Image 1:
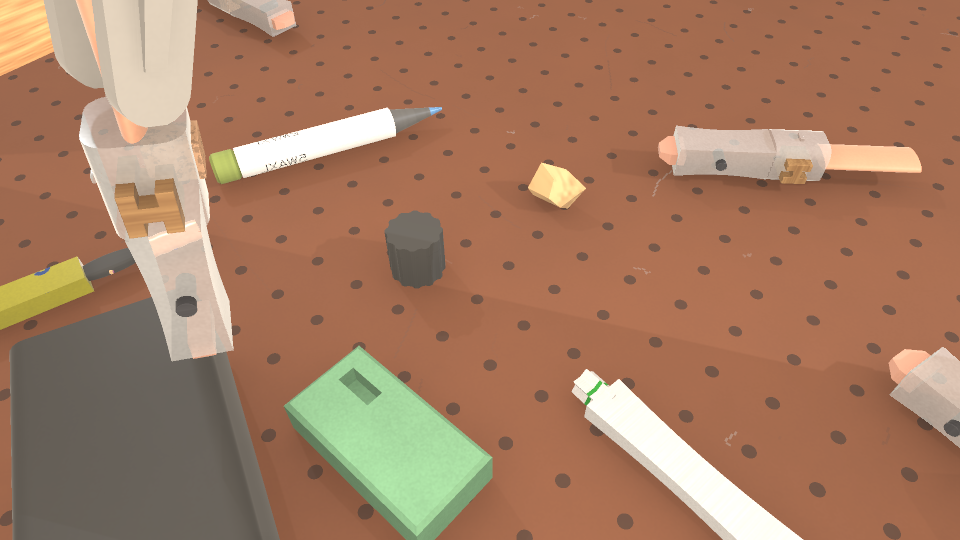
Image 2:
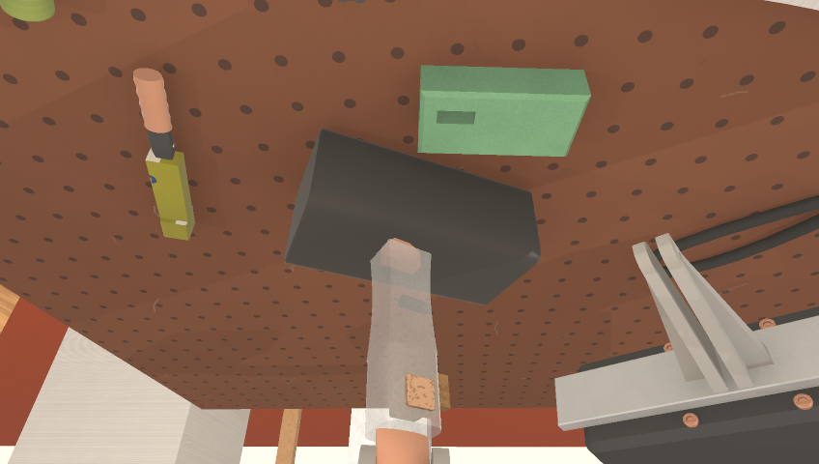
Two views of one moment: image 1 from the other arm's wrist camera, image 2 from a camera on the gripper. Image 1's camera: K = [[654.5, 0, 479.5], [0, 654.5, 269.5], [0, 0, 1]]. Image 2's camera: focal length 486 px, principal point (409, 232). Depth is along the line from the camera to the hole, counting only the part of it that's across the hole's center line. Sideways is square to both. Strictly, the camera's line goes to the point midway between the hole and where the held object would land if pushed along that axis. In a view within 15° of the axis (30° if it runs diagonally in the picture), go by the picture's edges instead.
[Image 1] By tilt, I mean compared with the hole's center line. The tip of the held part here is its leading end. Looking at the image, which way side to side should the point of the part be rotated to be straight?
Right

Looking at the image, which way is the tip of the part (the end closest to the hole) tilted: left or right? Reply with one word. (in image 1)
left

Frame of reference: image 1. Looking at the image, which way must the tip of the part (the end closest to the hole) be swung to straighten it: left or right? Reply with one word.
right

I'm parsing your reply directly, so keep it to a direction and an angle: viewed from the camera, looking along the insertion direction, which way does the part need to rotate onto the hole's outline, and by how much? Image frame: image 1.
counterclockwise 30°

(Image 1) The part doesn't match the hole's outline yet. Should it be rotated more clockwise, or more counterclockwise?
It should be rotated more counterclockwise.

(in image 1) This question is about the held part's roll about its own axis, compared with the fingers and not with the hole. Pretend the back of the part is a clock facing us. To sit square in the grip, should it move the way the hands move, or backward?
It should move backward, 30°.

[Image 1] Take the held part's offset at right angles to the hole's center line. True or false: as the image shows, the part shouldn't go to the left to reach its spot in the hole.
True

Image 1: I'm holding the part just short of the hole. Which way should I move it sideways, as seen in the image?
Right.
